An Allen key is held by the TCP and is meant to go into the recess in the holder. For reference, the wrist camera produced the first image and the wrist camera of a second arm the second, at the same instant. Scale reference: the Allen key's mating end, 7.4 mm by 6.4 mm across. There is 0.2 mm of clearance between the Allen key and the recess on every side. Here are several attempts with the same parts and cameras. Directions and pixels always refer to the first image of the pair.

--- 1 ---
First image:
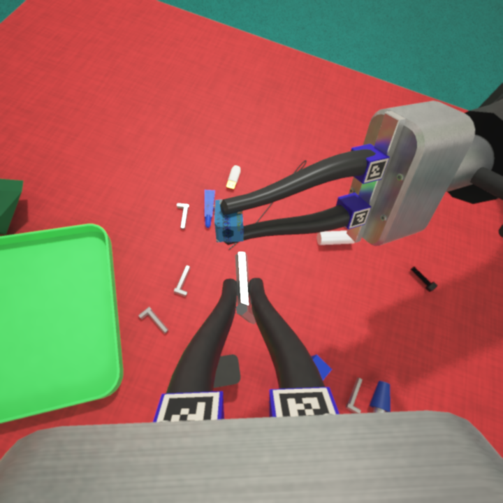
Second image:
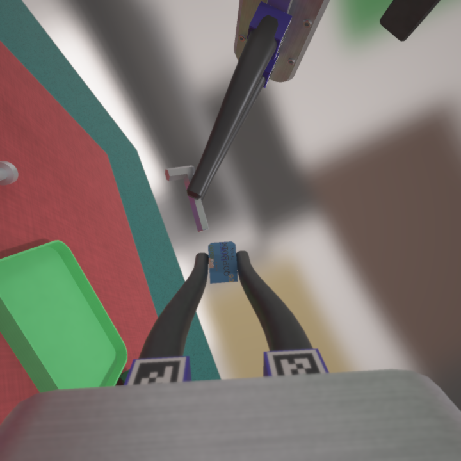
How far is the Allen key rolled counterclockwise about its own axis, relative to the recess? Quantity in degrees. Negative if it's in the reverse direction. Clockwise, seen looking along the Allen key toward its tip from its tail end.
24
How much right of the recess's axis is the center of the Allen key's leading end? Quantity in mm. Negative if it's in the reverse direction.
8

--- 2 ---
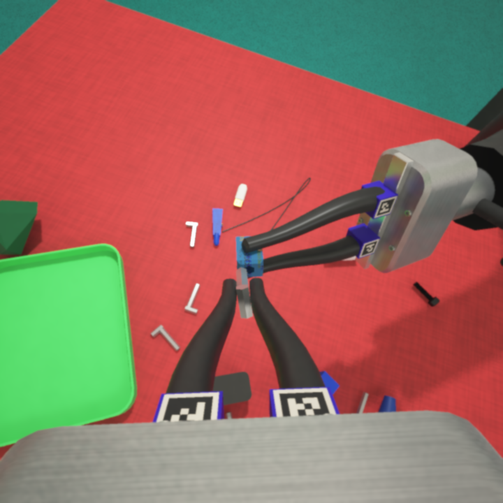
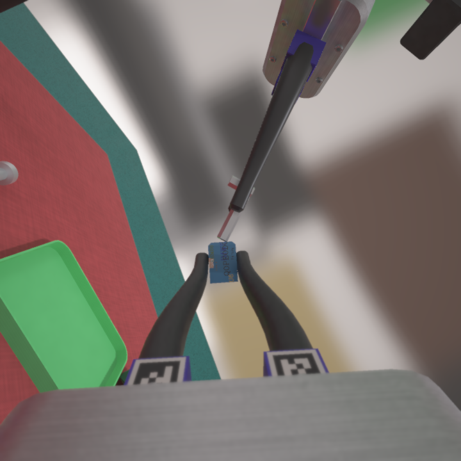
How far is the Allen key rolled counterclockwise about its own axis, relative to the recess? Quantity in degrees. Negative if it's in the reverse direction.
7
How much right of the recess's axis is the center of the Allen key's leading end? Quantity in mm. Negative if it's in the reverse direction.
-5

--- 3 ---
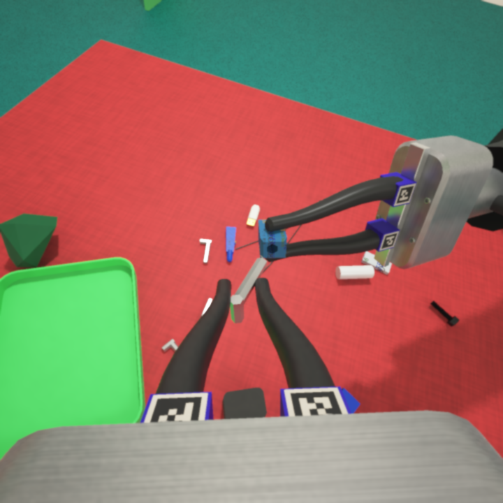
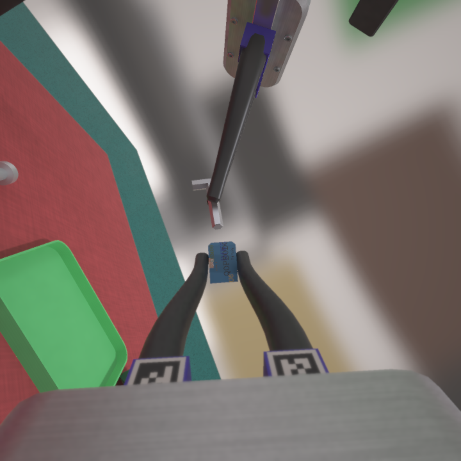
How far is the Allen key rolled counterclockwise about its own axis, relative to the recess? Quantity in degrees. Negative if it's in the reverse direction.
0
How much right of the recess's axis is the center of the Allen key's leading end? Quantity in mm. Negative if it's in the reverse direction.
-7

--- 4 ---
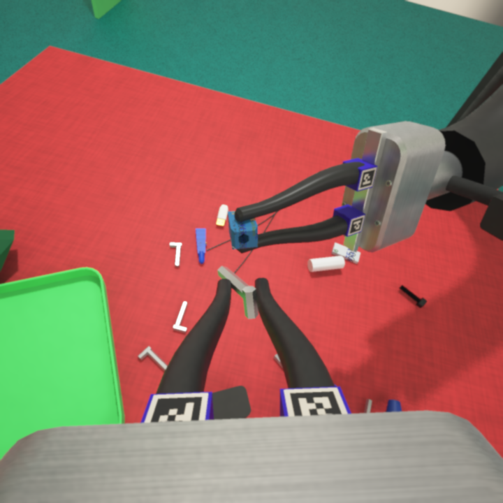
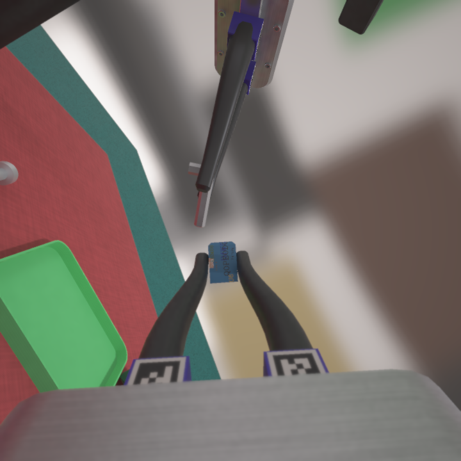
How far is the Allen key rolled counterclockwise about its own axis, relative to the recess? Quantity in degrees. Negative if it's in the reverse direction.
0
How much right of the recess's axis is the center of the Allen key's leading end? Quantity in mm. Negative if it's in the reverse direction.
-17

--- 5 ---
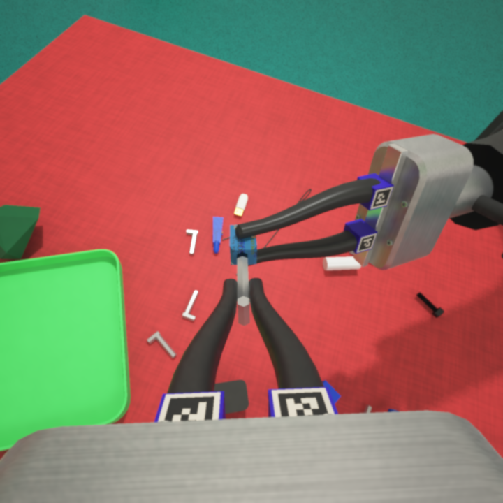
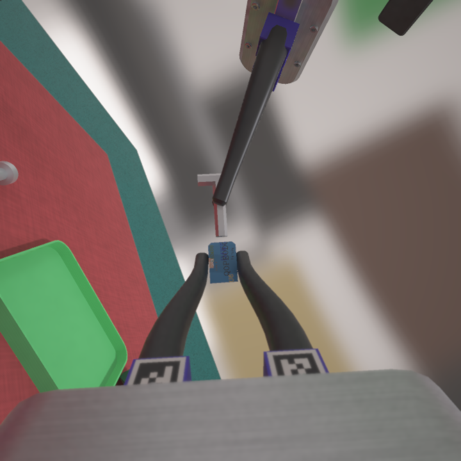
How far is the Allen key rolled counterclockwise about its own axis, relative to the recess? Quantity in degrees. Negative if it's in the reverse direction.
0
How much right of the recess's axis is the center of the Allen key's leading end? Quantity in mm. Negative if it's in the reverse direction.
0
